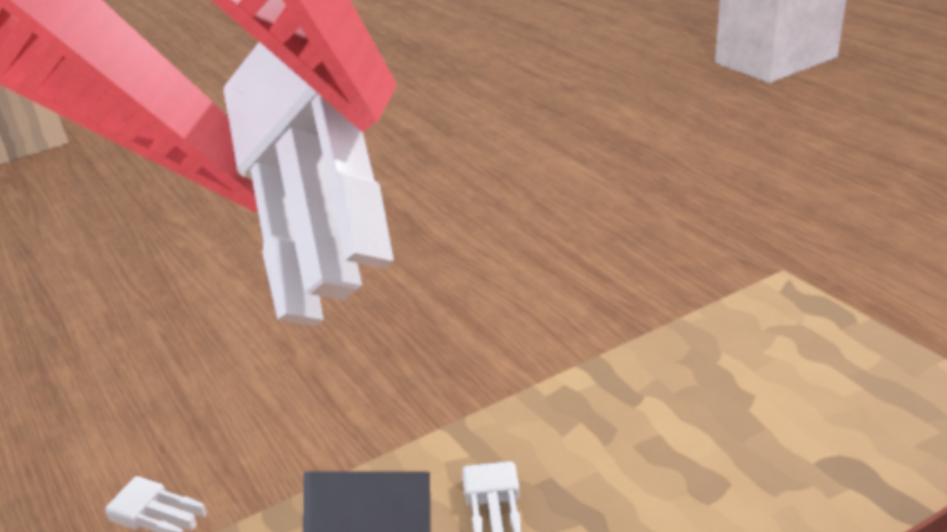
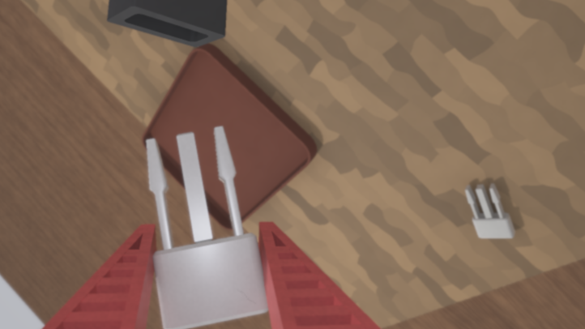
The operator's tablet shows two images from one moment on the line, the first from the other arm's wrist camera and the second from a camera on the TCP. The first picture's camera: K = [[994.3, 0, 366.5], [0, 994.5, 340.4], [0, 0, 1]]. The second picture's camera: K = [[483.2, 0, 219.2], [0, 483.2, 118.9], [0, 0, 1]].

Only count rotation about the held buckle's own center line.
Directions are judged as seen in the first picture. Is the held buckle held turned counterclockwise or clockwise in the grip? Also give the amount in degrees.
0°
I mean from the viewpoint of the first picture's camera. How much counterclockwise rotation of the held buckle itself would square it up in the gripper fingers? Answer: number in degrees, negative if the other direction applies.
0
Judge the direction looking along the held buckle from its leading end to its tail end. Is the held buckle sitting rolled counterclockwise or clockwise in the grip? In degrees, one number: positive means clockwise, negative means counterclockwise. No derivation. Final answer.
0
